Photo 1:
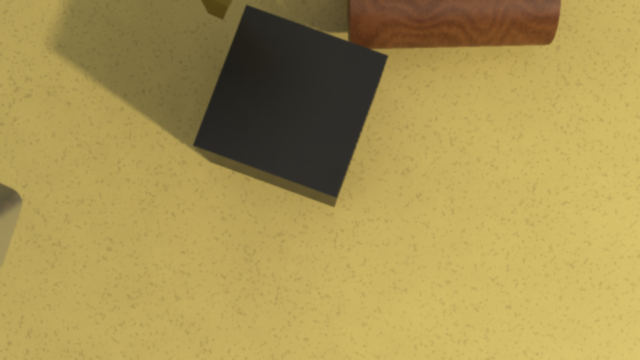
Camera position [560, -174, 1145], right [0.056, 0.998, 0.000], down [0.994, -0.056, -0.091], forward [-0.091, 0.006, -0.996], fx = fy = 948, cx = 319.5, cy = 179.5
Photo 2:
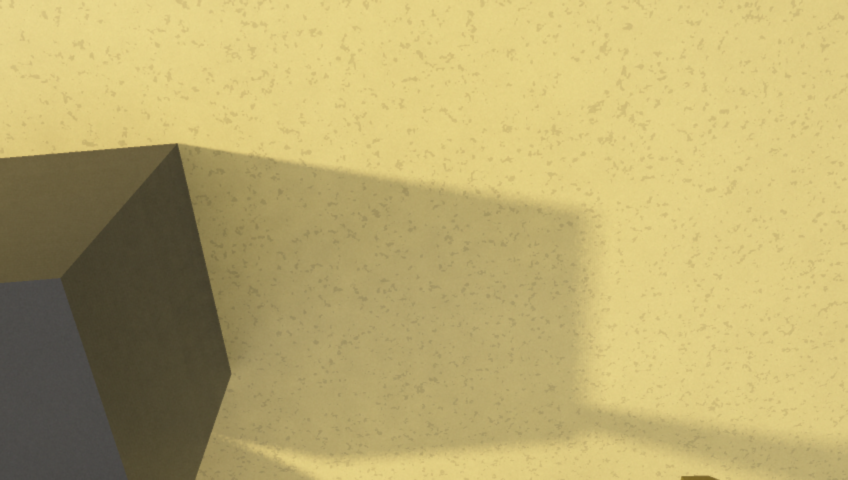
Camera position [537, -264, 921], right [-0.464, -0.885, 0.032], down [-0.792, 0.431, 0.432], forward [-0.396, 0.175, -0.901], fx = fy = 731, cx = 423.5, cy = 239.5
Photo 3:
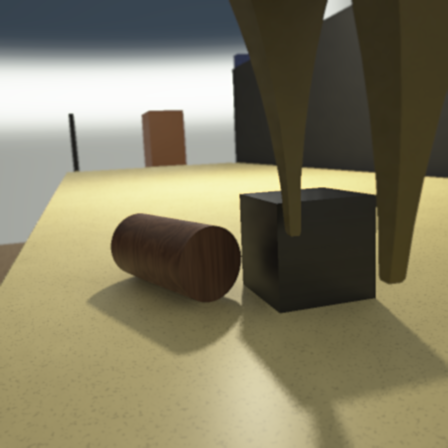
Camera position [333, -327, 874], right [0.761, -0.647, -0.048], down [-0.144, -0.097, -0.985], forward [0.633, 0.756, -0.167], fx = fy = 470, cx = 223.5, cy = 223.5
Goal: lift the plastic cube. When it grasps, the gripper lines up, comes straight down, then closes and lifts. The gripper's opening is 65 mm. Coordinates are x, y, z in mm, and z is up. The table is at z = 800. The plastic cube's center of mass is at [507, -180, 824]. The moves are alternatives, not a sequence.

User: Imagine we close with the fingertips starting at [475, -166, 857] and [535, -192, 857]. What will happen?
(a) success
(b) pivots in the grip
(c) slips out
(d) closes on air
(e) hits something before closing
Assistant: d

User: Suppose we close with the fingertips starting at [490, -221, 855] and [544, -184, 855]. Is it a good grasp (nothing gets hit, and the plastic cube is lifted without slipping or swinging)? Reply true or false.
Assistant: false

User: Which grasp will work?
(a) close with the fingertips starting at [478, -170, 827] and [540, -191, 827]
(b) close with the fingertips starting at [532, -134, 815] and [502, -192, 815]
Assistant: (a)

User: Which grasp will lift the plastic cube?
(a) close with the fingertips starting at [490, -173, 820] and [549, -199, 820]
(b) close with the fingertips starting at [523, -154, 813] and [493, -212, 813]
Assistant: (b)

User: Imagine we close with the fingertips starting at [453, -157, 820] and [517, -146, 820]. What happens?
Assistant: A finger hits the rod on the way in.
